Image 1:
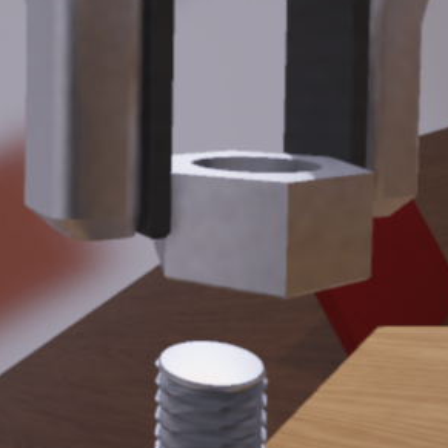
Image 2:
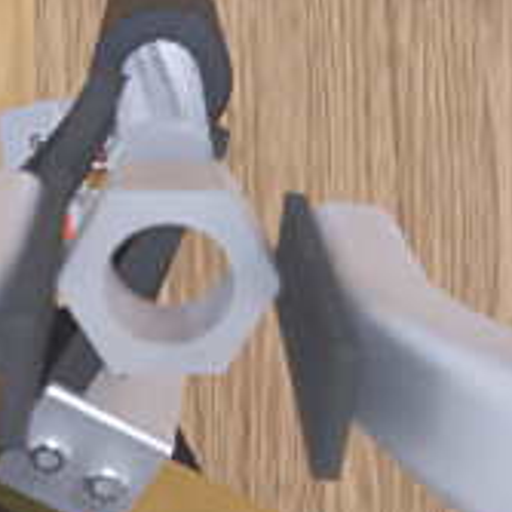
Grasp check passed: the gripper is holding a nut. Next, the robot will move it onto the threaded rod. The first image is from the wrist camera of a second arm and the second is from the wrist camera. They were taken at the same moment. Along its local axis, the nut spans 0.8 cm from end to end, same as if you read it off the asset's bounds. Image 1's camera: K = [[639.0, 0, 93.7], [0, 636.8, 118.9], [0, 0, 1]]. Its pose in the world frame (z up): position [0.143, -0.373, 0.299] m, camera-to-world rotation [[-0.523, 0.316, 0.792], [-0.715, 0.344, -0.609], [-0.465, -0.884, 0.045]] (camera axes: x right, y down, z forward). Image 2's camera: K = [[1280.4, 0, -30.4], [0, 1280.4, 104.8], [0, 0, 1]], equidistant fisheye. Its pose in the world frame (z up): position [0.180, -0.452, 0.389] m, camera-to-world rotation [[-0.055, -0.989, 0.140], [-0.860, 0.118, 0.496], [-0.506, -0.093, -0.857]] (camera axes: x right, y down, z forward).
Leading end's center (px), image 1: [252, 262]
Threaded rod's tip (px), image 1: [211, 361]
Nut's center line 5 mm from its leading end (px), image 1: [254, 204]
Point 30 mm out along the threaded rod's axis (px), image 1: [217, 31]
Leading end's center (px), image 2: [169, 248]
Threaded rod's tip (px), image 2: [161, 169]
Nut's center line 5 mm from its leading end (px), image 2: [168, 269]
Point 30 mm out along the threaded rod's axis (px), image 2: [160, 285]
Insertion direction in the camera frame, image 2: [0.14, -0.23, 0.96]
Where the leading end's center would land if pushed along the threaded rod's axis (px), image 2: [169, 212]
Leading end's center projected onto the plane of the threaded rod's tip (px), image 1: [250, 378]

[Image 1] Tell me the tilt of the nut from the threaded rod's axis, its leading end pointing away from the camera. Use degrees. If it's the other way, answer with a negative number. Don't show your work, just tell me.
2

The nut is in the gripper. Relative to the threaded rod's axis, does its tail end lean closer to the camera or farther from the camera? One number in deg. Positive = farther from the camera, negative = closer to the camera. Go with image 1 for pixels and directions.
-2

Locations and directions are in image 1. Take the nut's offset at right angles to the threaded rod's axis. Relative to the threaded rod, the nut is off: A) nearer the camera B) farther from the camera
A

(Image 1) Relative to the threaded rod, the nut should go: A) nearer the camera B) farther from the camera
B

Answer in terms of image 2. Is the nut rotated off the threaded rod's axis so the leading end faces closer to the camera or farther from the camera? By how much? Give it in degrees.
Closer, 1°

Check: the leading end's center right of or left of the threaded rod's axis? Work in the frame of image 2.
Right
